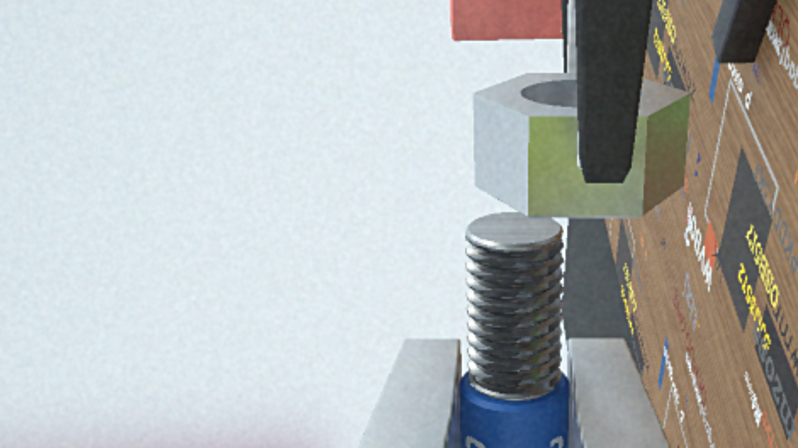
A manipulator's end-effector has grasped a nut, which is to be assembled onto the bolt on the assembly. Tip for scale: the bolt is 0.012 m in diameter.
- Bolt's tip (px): (514, 227)
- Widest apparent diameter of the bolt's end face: 97 px
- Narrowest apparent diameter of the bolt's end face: 34 px
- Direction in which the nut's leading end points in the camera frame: [0.00, 0.91, 0.40]
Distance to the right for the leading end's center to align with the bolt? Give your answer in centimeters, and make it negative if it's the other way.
-0.72
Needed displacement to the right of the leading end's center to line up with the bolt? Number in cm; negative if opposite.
-0.72
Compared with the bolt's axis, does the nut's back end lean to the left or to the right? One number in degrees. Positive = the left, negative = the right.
0.0
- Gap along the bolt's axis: 0.79 cm
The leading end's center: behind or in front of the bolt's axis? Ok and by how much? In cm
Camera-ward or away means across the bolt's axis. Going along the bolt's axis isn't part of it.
In front, 0.92 cm
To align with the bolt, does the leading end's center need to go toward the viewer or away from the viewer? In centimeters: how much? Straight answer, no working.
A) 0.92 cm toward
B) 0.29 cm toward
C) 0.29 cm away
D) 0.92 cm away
D
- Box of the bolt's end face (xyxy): [465, 211, 563, 244]
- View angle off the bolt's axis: 69.7°
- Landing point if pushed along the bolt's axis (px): (577, 257)
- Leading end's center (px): (579, 188)
